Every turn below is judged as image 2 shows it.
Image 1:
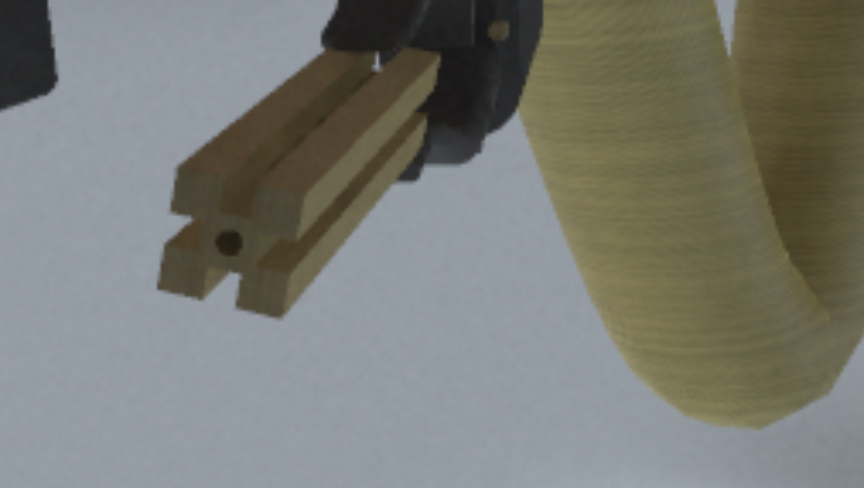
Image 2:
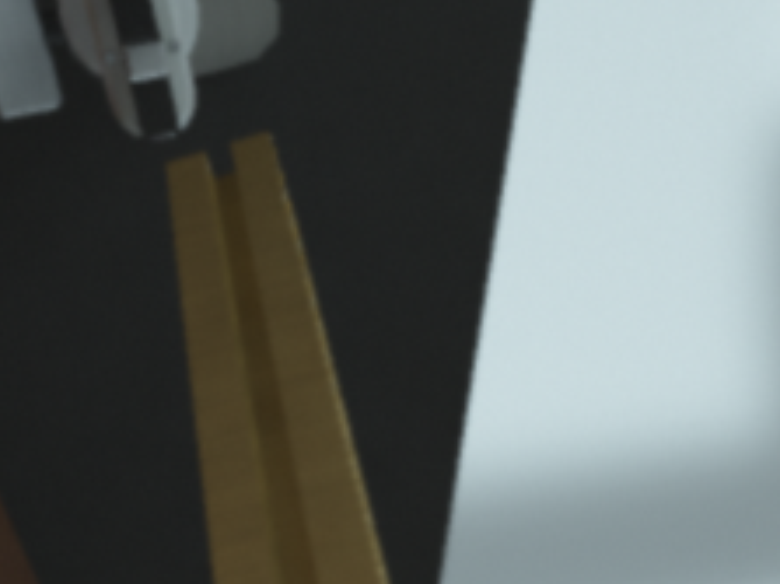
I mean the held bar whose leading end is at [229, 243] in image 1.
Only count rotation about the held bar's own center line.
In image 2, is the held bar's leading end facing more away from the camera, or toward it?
Away
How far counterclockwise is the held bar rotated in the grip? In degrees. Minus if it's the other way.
13
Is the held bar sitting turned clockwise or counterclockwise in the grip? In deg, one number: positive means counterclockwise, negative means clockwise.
13
